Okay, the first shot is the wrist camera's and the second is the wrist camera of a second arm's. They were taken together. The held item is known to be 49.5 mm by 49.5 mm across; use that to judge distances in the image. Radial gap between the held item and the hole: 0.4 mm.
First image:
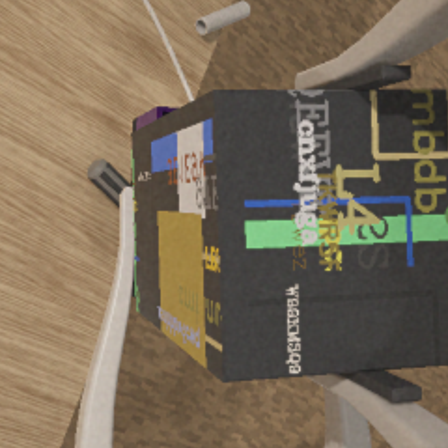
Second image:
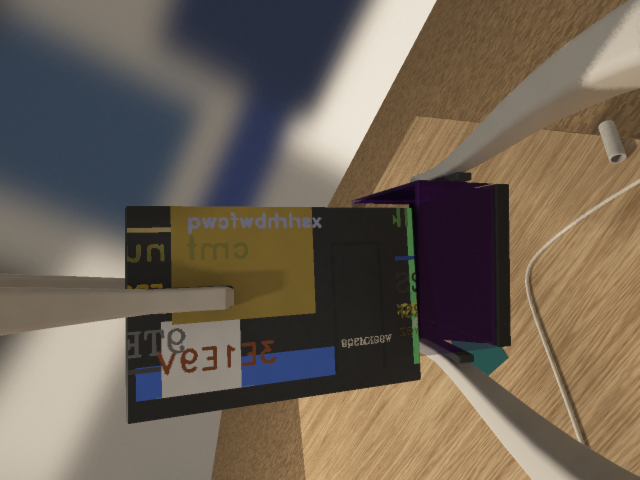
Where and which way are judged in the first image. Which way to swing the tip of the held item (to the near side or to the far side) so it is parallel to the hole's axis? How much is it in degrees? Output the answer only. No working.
near side, 0.8°
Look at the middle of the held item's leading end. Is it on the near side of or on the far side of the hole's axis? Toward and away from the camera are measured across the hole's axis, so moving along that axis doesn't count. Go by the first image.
near side
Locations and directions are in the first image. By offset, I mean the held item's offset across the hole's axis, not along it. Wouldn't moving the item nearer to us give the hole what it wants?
No
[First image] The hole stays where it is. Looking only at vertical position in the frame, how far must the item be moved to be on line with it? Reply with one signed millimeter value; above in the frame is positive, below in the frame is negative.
+5.3 mm
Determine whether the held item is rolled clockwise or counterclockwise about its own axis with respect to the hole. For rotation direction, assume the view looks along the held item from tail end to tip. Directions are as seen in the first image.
counterclockwise
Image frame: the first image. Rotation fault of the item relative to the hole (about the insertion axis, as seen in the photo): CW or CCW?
CCW
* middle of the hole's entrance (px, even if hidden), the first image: x=243, y=201
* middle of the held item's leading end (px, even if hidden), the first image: x=218, y=218
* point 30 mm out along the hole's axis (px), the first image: x=287, y=202
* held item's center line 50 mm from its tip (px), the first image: x=292, y=224
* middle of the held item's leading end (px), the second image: x=379, y=287
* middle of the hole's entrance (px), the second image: x=378, y=263
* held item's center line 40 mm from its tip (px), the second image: x=267, y=294
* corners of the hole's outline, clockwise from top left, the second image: x=352, y=203, x=415, y=185, x=416, y=350, x=353, y=317
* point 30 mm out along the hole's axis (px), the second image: x=300, y=265
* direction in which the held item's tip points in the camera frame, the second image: [0.96, -0.02, 0.29]
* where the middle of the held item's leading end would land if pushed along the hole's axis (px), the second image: x=385, y=287
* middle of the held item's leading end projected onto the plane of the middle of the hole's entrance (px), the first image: x=215, y=218
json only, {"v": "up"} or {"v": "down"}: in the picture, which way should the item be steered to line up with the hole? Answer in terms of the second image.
{"v": "up"}
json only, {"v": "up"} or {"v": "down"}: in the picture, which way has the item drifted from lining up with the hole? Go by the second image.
{"v": "down"}
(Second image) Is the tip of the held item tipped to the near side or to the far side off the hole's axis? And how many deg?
near side, 0.4°
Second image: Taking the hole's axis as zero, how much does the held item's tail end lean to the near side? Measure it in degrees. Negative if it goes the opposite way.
-0.4
